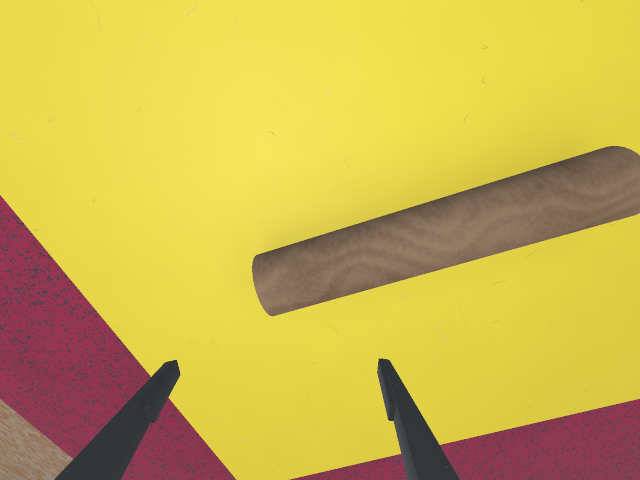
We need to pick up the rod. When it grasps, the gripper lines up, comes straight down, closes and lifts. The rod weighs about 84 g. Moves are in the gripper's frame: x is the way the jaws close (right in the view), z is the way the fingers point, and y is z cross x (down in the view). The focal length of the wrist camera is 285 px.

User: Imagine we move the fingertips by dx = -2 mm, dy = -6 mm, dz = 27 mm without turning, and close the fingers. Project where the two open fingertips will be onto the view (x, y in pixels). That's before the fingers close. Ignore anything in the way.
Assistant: [198, 313] and [364, 312]

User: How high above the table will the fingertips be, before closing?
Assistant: 27 mm

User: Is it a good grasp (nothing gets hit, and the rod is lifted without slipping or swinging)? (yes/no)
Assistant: no

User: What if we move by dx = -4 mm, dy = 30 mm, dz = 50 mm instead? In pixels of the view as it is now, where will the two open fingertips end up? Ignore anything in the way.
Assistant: [219, 338] and [352, 337]

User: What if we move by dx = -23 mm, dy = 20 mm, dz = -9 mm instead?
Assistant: [122, 421] and [321, 419]

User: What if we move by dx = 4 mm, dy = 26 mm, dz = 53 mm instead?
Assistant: [232, 329] and [364, 328]
